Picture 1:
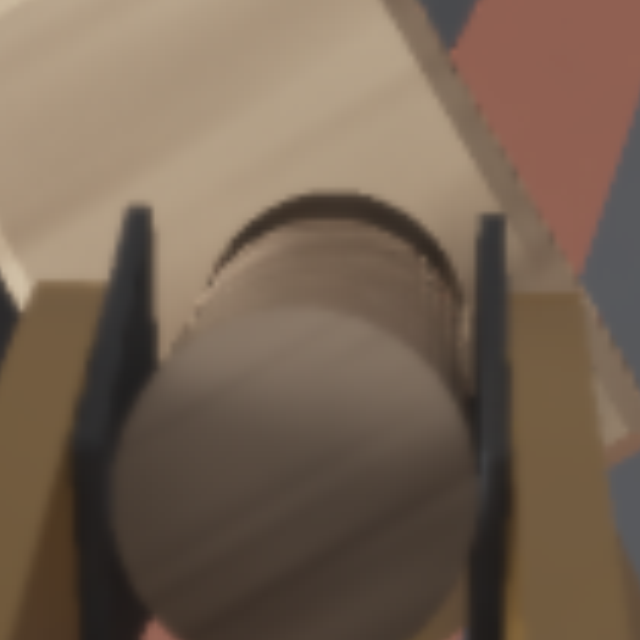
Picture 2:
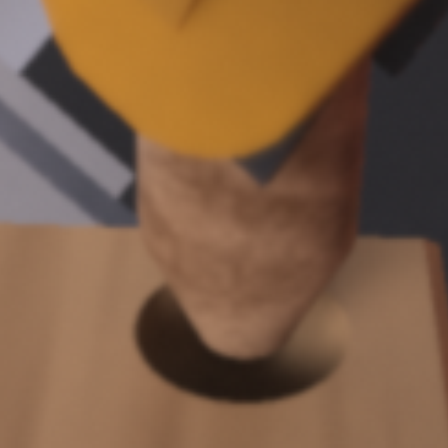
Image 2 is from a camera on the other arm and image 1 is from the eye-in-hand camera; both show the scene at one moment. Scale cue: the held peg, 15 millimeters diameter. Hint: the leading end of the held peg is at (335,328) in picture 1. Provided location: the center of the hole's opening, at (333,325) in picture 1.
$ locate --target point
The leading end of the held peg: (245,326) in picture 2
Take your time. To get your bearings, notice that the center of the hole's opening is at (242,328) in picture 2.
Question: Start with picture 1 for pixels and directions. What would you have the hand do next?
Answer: It's lined up and straight, so push it straight in.
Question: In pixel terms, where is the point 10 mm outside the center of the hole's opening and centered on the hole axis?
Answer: (325,358)
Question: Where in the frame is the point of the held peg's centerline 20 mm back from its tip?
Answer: (317,400)
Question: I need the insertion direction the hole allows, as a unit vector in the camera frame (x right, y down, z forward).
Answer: [-0.01, 0.09, 1.00]
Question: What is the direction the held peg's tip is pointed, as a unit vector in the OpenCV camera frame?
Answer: [-0.01, 0.09, 1.00]
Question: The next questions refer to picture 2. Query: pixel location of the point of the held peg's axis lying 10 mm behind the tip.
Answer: (248,211)
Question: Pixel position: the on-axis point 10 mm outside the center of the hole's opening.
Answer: (245,213)
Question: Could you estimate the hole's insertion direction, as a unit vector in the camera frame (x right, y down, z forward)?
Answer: [-0.02, 0.88, 0.48]
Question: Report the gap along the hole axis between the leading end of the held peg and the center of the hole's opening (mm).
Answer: 0.2
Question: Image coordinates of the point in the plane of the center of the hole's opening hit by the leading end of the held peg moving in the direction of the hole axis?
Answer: (245,328)
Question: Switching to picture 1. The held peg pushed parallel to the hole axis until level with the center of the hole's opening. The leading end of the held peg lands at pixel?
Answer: (335,328)
